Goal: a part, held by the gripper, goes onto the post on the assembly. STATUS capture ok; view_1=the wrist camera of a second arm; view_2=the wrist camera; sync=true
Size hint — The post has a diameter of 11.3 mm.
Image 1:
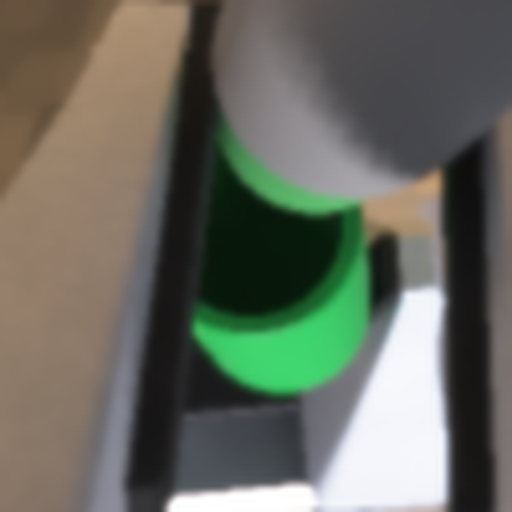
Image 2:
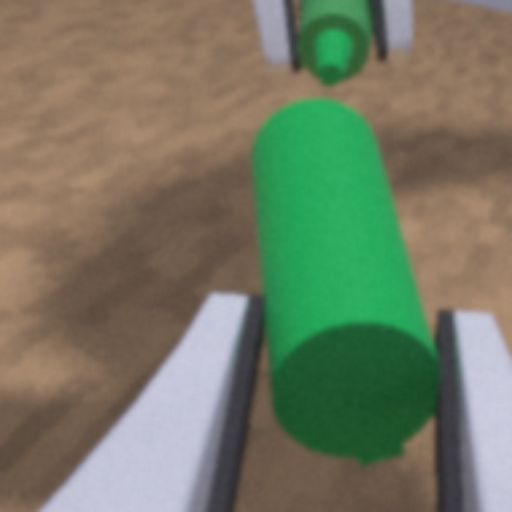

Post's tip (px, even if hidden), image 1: (297, 138)
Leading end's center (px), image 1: (250, 224)
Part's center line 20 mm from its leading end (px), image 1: (267, 266)
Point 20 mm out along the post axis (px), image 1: (263, 188)
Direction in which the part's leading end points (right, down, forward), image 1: [-0.04, -0.18, -0.98]
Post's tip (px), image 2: (330, 75)
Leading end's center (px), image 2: (314, 157)
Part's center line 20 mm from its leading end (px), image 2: (330, 245)
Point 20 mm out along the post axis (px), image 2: (320, 147)
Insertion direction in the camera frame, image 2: [0.06, -0.64, 0.77]
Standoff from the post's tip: 25.2 mm
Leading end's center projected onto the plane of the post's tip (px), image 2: (327, 63)
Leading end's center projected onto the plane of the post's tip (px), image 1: (291, 169)
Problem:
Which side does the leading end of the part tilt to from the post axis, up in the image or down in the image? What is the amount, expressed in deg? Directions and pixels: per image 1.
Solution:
Up, 1.9 deg
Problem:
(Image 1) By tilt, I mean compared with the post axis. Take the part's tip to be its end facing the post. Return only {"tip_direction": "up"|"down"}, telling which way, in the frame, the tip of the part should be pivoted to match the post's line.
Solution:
{"tip_direction": "down"}
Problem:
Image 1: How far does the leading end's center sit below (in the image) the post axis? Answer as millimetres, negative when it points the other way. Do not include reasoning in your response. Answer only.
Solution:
1.7
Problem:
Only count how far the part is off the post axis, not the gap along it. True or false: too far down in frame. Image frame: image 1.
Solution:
True
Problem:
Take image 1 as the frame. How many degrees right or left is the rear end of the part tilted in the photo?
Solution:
8.6° right.
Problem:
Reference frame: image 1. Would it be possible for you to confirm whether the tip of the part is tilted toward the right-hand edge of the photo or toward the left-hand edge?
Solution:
It is tilted toward the left-hand edge.
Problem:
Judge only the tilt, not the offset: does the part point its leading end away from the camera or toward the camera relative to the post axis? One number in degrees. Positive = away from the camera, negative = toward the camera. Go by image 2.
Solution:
3.4
